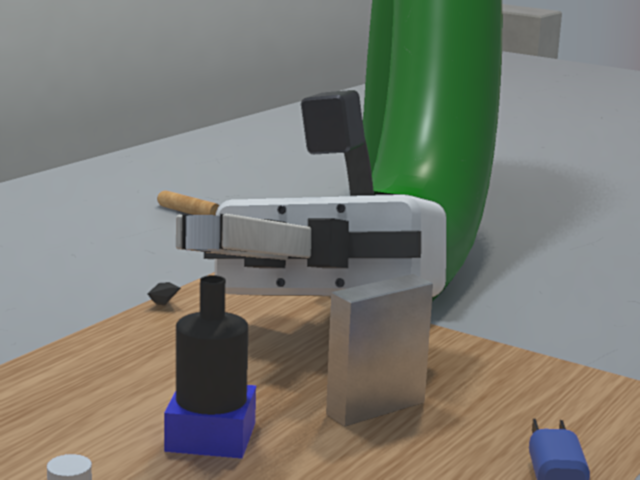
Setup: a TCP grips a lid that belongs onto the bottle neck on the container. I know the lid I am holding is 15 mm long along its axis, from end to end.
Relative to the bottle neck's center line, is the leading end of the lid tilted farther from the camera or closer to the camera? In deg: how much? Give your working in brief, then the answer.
If it were straight, the lid would be seen about 71° from end-on
It's seen about 93° from end-on
Its rear end leans 93 - 71 = 22° farther from the camera, so its leading end points closer to the camera
So: Closer, 22°

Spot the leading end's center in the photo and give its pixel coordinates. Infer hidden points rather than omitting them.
[206, 249]

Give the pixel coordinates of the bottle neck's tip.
[212, 279]

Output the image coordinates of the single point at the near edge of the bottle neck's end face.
[212, 283]

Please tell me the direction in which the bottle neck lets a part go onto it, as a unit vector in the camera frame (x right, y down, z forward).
[-0.04, 0.95, 0.32]

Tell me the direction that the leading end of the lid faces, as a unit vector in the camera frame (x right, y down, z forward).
[-0.01, 1.00, -0.06]

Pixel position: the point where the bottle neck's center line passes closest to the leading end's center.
[213, 249]

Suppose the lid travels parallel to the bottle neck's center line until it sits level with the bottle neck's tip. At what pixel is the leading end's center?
[206, 279]

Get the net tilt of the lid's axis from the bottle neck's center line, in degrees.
22°
